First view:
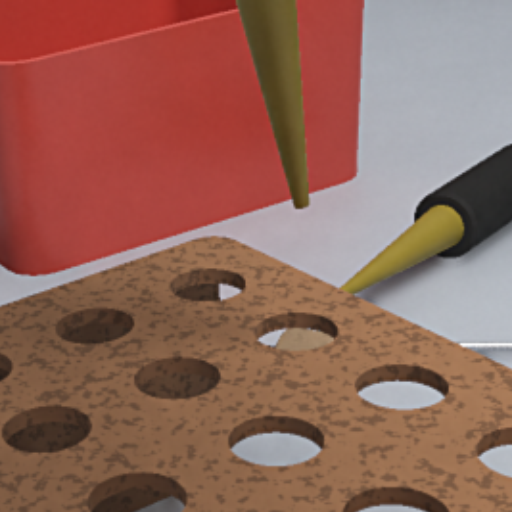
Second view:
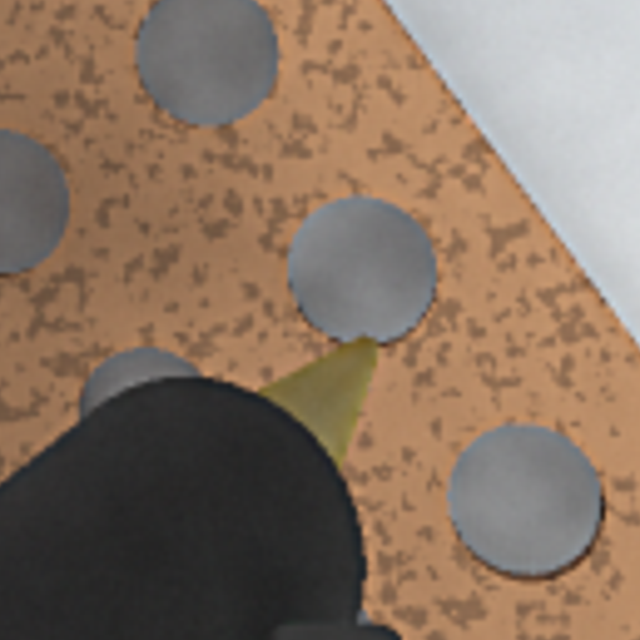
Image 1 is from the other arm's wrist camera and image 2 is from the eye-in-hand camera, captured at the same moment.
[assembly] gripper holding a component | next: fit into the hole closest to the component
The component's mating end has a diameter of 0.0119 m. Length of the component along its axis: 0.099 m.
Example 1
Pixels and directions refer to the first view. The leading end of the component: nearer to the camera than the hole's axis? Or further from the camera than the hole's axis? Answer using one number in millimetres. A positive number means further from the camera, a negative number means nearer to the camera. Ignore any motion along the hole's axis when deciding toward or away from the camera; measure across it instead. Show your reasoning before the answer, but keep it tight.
Tip at [301, 205], hole at [296, 331]
Gap along the axis ≈ 23.5 mm
Pushed straight in, it lands at [299, 340]
Its miss has a component of 9.7 px nearer to the camera
Scale that way ≈ 2.8 px/mm
Offset = 9.7 / 2.8 = 3.5 mm
Final answer: -3.5
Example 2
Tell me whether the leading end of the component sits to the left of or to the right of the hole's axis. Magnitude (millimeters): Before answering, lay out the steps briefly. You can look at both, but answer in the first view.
Tip at [301, 205], hole at [296, 331]
Gap along the axis ≈ 23.5 mm
Pushed straight in, it lands at [299, 340]
Its miss has a component of 3.7 px to the right
Scale that way ≈ 6.17 px/mm
Offset = 3.7 / 6.17 = 0.6 mm
Final answer: 0.6 mm right
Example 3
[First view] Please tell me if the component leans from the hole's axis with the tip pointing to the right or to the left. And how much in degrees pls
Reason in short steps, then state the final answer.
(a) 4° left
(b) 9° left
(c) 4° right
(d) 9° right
Tip at [301, 205]
20 mm back along its center line: [280, 81]
If it were straight, that would be at [304, 75]
The difference has a component of 23.4 px to the left
At about 7.01 px/mm, that's 23.4 / 7.01 = 3.3 mm
Its rear end leans asin(3.3 / 20) = 9° that way, so its tip points to the right
Final answer: d
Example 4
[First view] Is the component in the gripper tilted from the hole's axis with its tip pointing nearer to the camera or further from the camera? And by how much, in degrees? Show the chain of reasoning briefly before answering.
If it were straight, the component would be seen about 68° from end-on
It's seen about 64° from end-on
Its rear end leans 68 - 64 = 4° nearer to the camera, so its tip points further from the camera
Final answer: 4° further
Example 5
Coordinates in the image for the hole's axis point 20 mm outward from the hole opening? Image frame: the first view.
[297, 218]
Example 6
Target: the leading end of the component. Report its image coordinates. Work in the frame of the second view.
[365, 350]
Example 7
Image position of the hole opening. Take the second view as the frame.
[361, 272]
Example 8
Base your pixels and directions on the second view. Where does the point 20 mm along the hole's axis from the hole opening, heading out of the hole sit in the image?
[361, 300]
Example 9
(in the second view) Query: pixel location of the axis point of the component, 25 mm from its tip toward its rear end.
[303, 424]
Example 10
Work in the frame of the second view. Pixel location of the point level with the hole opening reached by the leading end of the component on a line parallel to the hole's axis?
[365, 311]
